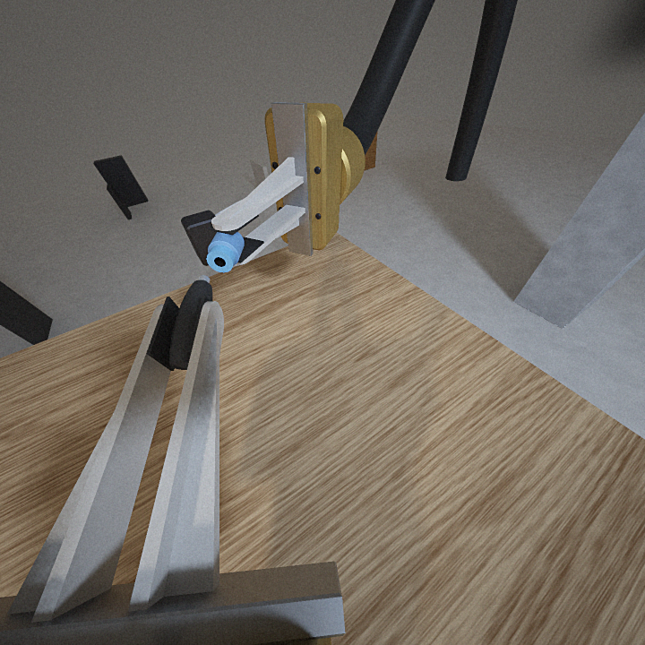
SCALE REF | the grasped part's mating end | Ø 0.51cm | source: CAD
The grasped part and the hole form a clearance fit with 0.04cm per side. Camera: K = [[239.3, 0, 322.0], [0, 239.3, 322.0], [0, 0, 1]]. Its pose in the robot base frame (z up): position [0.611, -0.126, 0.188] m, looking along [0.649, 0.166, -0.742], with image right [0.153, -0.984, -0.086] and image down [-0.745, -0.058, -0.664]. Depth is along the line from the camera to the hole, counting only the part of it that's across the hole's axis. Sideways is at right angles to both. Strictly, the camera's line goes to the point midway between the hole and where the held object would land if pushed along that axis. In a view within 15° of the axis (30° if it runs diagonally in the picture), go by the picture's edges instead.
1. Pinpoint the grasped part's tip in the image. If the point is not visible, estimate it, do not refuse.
[204, 278]
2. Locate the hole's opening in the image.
[219, 262]
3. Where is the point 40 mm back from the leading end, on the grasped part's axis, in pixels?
[185, 352]
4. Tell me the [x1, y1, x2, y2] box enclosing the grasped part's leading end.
[198, 274, 210, 282]
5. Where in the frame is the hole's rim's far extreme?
[218, 265]
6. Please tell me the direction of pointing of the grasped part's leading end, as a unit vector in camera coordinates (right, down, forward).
[-0.08, -0.84, 0.54]
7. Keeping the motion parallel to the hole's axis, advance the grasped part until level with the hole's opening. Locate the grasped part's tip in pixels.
[211, 264]
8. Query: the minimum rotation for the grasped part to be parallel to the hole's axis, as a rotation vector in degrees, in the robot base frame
[-2, 11, -2]
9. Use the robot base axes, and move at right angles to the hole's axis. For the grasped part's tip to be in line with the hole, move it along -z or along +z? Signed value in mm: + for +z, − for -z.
1.1
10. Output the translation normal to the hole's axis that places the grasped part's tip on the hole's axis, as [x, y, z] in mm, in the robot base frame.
[0.9, -4.9, 1.1]
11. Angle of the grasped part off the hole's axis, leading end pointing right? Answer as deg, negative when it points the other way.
-9
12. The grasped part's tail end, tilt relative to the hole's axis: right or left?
right
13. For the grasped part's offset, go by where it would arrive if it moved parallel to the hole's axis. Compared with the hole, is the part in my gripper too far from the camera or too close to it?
It's too far from the camera.
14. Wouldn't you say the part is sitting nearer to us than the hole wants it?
No
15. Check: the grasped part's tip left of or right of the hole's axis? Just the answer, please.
left
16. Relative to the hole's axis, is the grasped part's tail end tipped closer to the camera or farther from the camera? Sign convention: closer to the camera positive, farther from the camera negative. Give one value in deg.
-7
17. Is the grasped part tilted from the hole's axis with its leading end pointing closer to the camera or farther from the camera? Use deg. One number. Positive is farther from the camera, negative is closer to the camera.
-7
